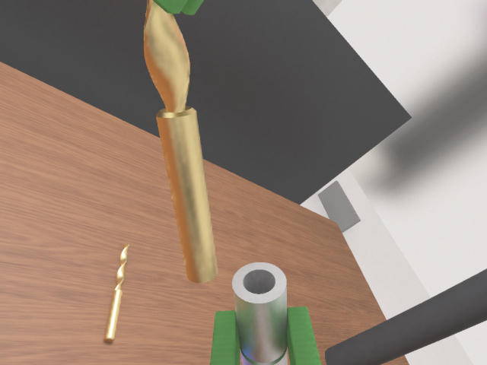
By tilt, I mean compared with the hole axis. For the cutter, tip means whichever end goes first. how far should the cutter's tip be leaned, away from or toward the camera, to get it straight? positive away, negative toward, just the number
+3°

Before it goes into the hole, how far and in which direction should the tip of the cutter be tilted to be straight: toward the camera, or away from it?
3° away from the camera

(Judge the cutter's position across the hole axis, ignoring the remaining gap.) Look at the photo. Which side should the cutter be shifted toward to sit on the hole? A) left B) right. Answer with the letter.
B

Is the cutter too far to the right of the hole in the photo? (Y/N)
N
